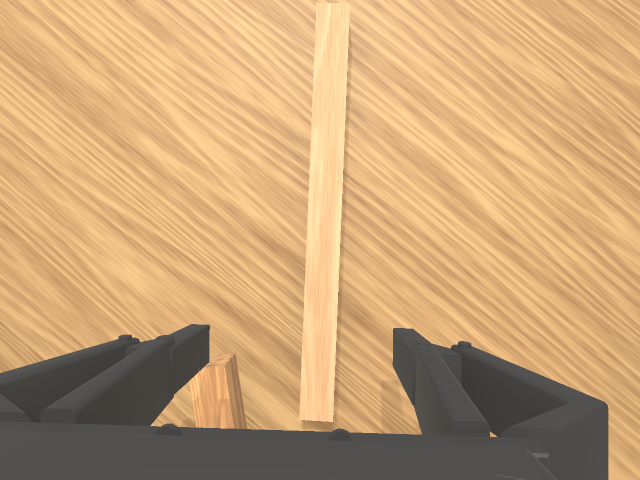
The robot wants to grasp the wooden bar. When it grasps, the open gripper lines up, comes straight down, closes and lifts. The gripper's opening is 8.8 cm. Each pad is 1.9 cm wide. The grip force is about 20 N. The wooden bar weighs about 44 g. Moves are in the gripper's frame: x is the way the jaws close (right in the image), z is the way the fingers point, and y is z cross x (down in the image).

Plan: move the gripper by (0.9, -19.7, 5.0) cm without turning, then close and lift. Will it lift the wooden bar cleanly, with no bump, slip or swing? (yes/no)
yes

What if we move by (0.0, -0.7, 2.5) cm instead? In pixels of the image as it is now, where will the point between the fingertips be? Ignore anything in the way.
(304, 319)

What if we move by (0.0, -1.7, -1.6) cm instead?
(296, 318)

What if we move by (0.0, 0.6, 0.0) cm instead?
(300, 357)

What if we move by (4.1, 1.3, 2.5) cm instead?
(379, 357)

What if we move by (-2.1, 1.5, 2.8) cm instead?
(267, 357)

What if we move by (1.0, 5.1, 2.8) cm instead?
(322, 421)
